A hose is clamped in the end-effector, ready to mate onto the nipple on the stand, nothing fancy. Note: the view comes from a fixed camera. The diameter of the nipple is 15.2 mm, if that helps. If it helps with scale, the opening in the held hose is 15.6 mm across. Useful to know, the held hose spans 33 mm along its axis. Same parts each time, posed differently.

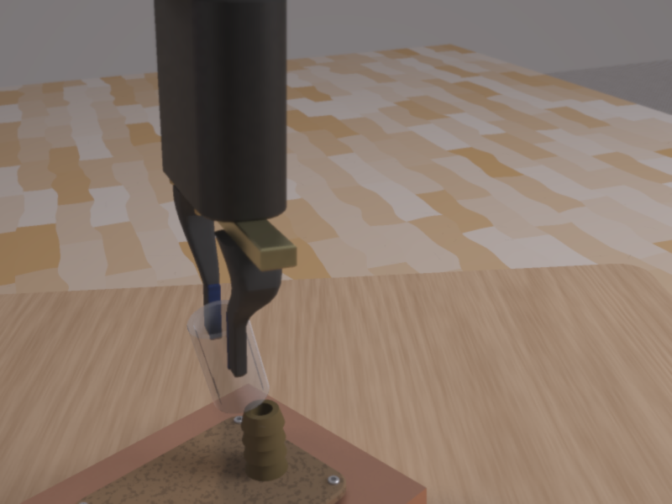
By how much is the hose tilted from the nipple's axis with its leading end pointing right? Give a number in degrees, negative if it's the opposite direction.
9.5
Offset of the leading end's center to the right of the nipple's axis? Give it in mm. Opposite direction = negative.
-6.4
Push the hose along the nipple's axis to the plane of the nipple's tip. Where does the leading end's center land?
[241, 398]
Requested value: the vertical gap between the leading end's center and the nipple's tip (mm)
2.3

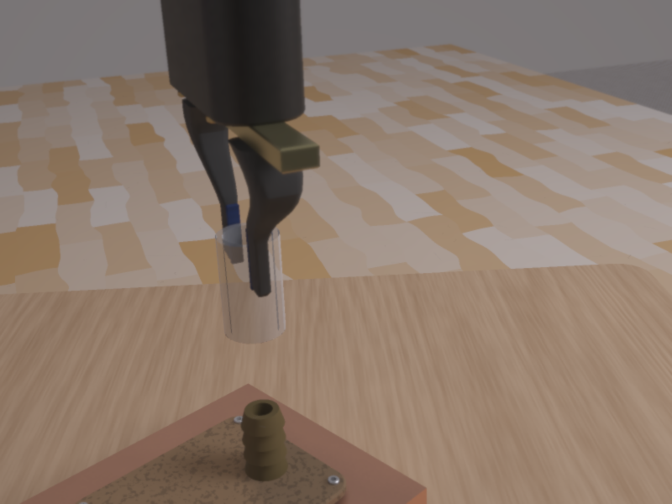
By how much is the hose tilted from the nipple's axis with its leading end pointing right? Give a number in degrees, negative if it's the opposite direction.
0.0
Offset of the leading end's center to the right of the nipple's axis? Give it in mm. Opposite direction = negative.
0.0
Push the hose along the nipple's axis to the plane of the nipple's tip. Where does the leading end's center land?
[261, 409]
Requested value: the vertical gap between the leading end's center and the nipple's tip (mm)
31.0

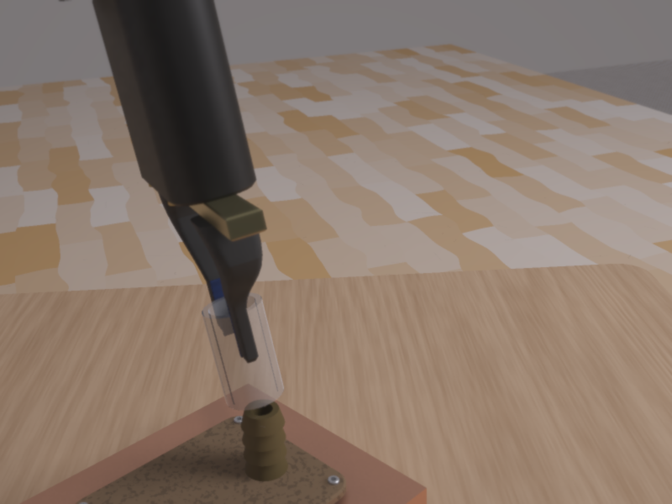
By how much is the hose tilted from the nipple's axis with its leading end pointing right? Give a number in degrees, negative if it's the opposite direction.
8.8
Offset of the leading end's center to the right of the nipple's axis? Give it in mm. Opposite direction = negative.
-1.8
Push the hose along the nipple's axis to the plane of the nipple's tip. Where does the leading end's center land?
[256, 410]
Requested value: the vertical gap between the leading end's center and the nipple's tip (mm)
6.1

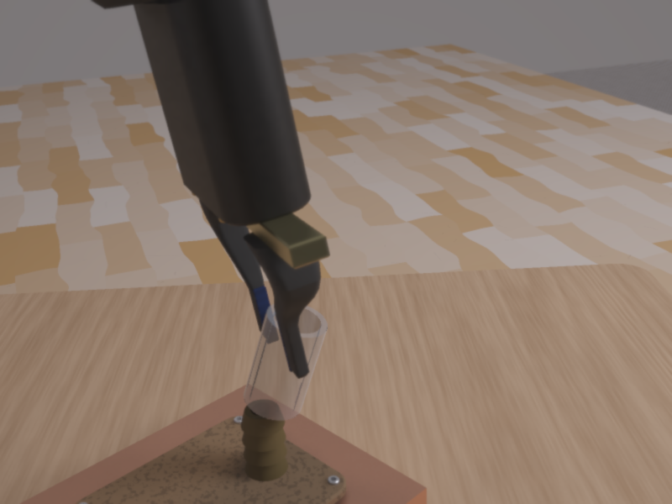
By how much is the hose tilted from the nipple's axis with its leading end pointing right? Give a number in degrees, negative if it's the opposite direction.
-16.9
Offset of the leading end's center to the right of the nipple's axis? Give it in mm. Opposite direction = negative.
3.9
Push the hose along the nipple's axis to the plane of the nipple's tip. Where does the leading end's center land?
[273, 413]
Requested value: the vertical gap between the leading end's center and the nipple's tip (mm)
5.1

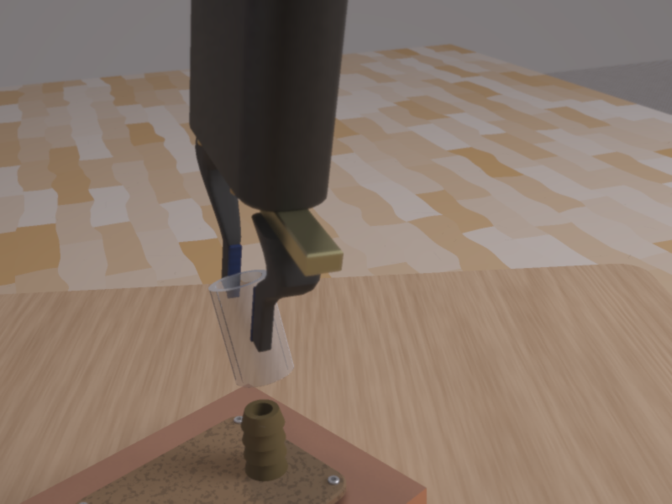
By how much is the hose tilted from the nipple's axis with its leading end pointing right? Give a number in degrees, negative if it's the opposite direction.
10.4
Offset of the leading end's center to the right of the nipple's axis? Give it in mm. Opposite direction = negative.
2.0
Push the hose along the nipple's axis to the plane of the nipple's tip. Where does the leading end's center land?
[267, 412]
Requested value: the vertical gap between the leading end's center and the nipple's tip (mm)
15.0

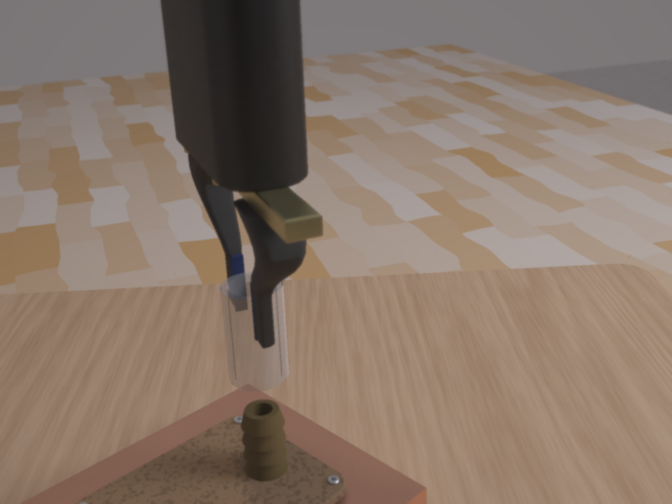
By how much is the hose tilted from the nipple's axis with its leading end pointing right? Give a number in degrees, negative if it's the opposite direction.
0.0
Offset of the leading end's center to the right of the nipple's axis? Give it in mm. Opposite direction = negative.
0.0
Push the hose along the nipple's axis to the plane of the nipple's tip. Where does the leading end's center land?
[261, 409]
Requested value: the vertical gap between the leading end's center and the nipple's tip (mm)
13.6

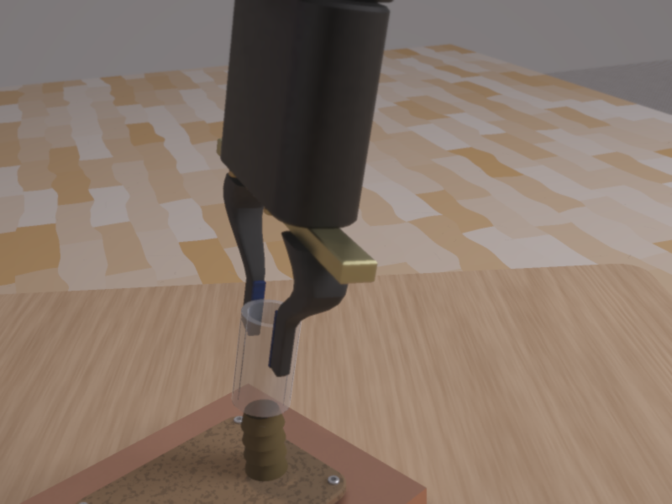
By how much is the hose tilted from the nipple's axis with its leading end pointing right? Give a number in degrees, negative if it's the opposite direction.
-10.0
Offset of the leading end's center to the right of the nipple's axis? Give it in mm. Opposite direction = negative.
0.0
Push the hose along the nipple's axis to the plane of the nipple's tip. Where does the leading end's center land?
[261, 409]
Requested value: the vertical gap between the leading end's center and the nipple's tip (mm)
3.4

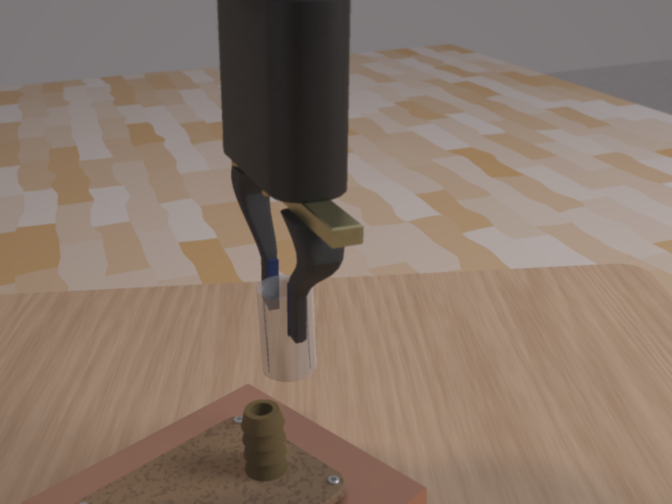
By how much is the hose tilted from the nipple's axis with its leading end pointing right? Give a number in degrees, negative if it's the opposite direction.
0.0
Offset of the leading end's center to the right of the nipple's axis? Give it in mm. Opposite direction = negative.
10.8
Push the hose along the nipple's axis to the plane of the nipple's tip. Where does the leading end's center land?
[289, 368]
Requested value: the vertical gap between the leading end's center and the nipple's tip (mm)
0.2
